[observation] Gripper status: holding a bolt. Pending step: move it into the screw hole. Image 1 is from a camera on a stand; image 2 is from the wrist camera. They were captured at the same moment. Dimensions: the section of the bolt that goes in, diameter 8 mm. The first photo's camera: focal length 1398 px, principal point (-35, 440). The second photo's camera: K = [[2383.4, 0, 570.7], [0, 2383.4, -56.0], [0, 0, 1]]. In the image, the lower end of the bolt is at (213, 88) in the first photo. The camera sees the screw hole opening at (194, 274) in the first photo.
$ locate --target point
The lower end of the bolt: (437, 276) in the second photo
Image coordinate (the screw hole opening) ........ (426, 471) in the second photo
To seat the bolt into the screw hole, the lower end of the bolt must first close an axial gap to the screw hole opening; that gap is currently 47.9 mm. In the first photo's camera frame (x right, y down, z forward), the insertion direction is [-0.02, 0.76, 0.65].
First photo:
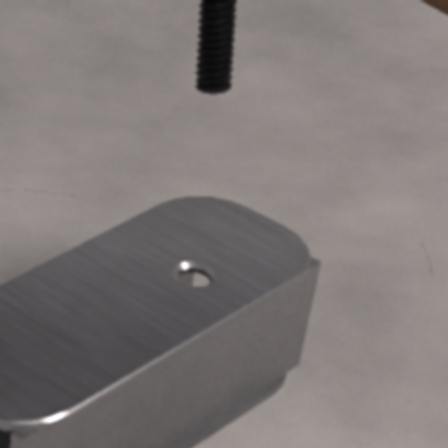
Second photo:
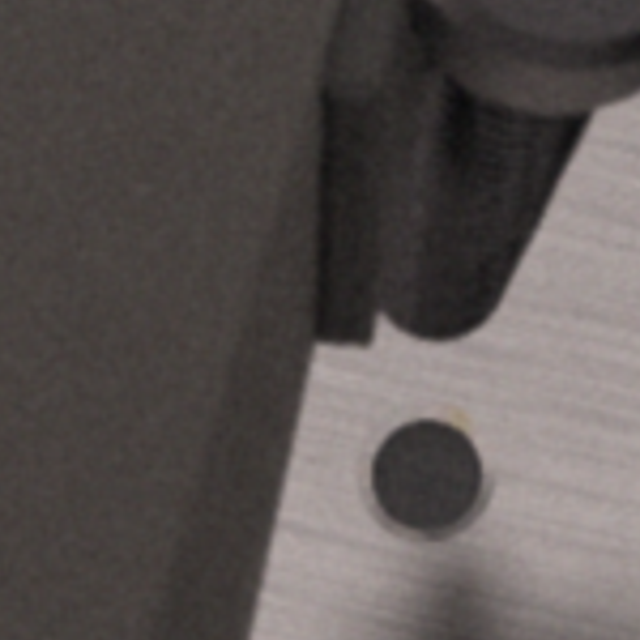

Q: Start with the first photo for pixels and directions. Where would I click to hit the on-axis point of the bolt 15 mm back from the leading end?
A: (217, 19)
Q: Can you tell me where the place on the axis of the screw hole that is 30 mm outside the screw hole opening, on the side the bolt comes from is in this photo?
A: (210, 163)
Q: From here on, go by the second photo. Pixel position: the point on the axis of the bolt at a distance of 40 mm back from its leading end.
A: (524, 34)
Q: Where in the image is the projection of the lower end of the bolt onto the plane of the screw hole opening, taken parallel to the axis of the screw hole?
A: (449, 465)
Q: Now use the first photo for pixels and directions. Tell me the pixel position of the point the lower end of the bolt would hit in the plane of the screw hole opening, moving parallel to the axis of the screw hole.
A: (187, 272)
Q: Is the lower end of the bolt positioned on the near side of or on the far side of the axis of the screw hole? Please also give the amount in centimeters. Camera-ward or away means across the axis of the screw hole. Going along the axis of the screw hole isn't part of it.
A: Far side, 0.03 cm
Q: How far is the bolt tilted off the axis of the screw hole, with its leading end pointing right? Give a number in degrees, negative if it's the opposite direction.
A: +5
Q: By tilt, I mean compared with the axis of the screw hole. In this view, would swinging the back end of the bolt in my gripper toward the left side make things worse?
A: Yes
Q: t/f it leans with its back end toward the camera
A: false
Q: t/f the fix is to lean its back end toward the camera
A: true
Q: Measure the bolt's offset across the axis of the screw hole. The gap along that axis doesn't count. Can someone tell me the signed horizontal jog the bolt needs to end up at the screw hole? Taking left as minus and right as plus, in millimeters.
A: +1.7 mm
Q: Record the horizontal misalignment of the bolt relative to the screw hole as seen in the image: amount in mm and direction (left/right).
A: 1.7 mm left
